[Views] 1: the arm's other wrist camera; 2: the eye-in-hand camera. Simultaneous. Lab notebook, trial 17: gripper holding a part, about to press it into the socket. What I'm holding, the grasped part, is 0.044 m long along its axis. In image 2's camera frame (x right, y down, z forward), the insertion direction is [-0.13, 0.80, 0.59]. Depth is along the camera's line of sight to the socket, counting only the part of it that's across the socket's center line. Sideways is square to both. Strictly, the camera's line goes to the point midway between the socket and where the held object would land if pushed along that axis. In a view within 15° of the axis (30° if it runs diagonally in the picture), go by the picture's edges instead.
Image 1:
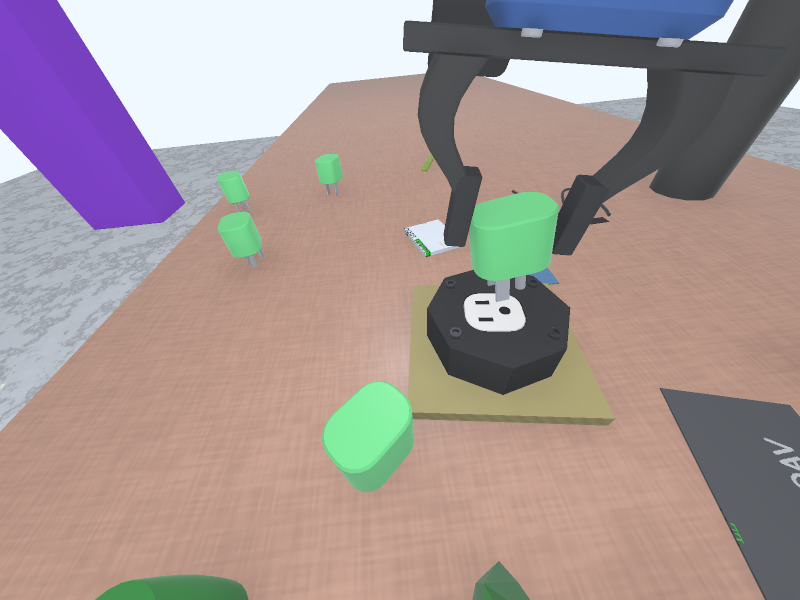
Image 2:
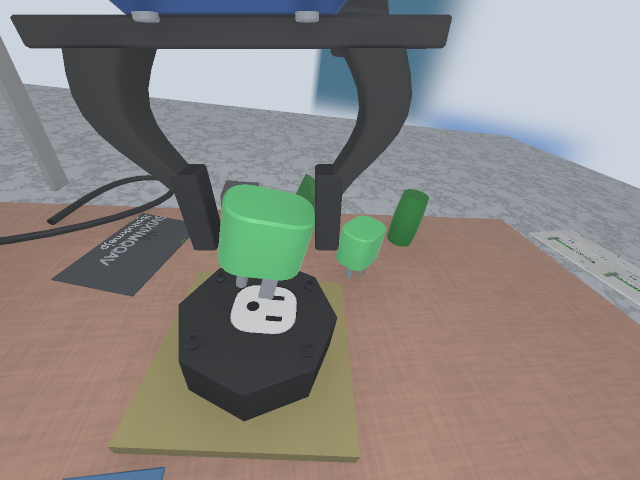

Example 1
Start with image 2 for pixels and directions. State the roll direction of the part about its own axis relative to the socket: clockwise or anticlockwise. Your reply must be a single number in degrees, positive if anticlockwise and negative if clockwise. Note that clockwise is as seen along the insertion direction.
8
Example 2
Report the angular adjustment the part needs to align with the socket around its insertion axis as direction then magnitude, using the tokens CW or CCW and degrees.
CW 8
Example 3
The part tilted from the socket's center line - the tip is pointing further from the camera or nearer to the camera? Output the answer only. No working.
further
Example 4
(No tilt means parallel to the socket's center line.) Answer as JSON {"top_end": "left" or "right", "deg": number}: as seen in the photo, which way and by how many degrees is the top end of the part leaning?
{"top_end": "right", "deg": 9}
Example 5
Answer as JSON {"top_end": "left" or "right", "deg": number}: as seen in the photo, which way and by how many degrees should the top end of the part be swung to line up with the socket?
{"top_end": "left", "deg": 9}
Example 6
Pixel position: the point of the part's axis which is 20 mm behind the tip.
(261, 253)
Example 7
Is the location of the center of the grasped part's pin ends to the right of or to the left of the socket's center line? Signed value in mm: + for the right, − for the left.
-4.9
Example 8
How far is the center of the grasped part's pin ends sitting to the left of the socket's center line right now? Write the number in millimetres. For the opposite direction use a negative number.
4.9
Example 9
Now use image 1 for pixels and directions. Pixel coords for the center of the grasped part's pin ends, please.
(508, 289)
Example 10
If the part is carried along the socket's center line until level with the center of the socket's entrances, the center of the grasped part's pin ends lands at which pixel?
(502, 310)
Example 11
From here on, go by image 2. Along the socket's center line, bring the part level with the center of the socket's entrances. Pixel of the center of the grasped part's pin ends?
(254, 306)
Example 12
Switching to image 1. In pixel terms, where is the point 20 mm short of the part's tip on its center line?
(509, 257)
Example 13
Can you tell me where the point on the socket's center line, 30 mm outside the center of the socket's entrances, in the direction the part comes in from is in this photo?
(503, 266)
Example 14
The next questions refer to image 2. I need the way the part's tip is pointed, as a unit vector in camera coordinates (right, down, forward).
[-0.28, 0.76, 0.58]
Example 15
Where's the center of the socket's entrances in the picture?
(265, 307)
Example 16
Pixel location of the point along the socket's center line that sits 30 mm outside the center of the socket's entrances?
(265, 261)
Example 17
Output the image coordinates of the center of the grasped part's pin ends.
(254, 285)
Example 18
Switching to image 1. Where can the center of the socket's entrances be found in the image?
(493, 310)
